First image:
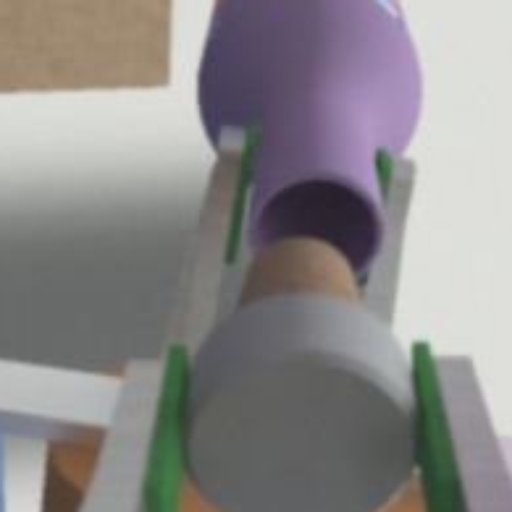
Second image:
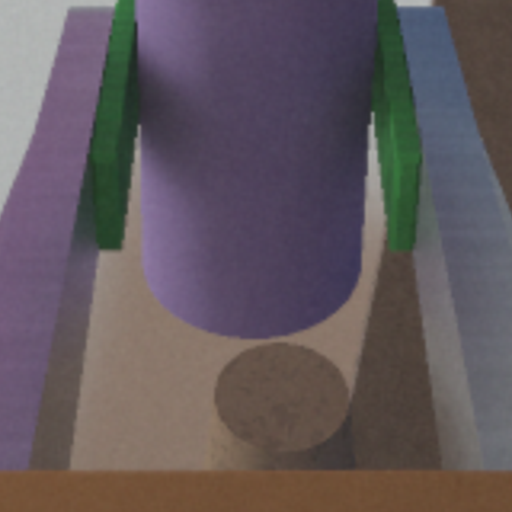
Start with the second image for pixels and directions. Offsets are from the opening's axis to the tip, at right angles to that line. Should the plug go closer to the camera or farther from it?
Closer

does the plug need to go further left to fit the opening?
yes
